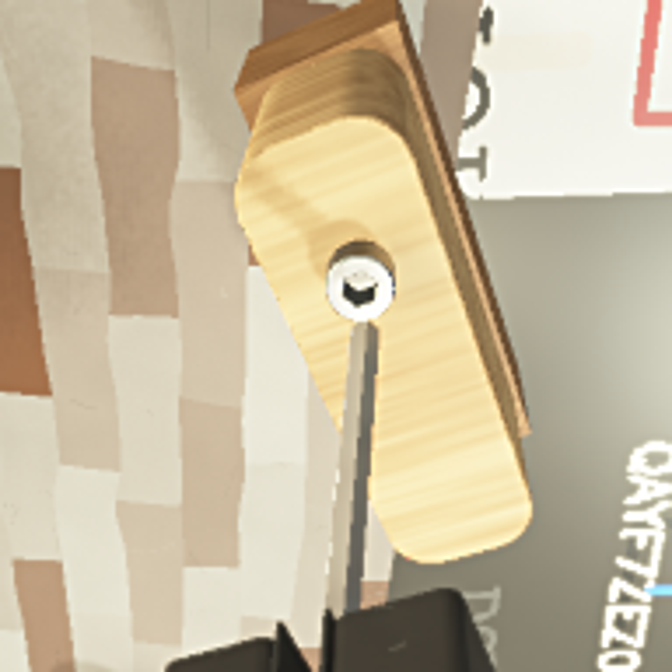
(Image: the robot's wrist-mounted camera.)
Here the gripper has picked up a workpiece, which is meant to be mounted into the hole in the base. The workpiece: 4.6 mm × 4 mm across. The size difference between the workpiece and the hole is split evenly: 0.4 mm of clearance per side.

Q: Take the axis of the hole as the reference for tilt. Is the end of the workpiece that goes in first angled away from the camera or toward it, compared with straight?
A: toward
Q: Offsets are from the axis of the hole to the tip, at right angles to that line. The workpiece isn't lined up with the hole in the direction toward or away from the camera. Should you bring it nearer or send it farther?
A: Nearer
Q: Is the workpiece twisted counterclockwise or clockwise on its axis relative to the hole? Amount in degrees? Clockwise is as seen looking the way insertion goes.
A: Unclear from this view: somewhere between 23° clockwise and 5° counterclockwise. I'd look again from closer, or from another side.
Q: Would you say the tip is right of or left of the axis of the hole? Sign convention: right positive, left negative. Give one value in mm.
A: 1.0
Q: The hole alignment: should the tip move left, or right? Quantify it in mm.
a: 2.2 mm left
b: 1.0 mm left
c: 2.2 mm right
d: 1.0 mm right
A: b
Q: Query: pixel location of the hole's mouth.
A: (360, 290)
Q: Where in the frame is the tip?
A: (365, 331)
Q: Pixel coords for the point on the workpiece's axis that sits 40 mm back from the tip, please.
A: (346, 550)
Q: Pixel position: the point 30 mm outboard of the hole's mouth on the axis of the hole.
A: (354, 396)
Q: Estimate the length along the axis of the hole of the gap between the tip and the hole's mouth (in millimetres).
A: 9.2 mm
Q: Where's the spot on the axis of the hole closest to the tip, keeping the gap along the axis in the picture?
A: (358, 319)
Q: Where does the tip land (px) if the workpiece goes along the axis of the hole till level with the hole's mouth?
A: (366, 302)
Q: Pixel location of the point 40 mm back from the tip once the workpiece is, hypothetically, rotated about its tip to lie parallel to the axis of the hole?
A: (358, 500)
